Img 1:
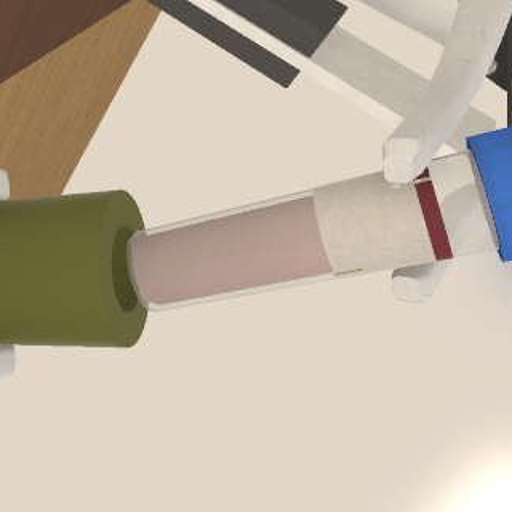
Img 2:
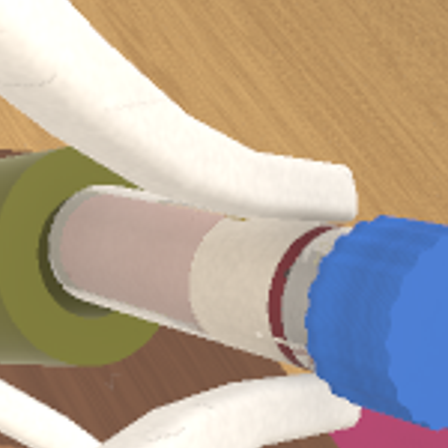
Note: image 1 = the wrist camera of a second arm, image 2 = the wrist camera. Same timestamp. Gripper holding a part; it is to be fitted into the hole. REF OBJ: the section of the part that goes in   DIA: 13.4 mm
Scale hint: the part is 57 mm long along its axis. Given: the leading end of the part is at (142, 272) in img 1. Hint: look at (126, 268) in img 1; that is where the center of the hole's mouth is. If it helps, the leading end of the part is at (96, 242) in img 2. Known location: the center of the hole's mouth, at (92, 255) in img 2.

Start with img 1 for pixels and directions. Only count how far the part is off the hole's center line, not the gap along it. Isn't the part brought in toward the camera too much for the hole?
No

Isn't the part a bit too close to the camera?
No

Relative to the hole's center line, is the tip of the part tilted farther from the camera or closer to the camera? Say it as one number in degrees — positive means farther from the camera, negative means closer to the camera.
2

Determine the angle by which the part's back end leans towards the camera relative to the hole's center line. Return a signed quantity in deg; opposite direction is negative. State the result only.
2

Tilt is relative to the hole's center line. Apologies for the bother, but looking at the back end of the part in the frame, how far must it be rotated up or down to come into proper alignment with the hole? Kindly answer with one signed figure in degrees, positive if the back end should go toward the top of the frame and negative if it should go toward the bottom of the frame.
-10°

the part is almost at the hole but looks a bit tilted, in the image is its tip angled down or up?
its tip is angled down.
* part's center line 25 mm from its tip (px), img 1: (303, 237)
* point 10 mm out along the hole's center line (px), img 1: (188, 266)
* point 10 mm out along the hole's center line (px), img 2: (143, 251)
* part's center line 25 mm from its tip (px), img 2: (226, 273)
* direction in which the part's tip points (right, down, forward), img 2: [-0.63, -0.11, 0.77]
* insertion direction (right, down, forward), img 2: [-0.68, 0.07, 0.73]
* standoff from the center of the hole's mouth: 2.1 mm
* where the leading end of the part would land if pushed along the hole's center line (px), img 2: (86, 243)
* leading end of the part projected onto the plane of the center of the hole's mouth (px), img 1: (129, 272)

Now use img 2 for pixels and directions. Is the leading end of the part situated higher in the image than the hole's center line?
yes

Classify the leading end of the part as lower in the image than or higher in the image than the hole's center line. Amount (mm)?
1.4 mm higher
